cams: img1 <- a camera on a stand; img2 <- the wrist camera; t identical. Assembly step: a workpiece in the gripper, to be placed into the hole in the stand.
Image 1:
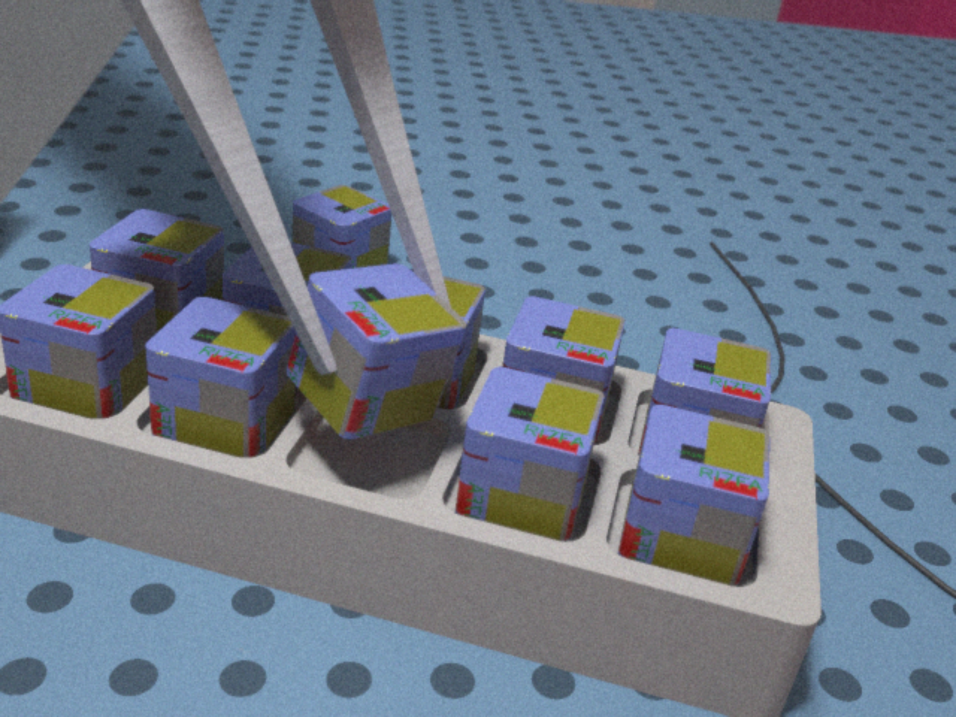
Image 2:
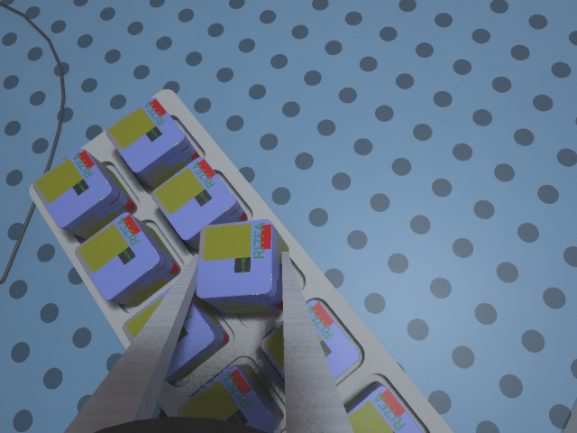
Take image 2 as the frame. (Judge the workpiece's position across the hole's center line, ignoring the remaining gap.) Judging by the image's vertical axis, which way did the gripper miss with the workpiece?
Down

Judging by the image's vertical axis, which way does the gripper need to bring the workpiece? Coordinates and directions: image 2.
Up

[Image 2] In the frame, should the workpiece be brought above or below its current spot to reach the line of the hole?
Above

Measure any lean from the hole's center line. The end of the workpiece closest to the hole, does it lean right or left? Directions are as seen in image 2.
It leans right.

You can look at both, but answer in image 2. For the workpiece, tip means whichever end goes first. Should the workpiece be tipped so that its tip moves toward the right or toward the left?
Its tip should move toward the left.

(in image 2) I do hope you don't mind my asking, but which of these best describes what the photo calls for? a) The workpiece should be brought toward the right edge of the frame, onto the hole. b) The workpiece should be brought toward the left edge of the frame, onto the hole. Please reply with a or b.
b

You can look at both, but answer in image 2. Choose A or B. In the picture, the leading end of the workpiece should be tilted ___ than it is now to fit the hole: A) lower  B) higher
B

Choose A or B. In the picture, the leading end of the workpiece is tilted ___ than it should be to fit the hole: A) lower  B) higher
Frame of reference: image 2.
A

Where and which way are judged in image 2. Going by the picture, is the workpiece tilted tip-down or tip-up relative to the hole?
tip-down
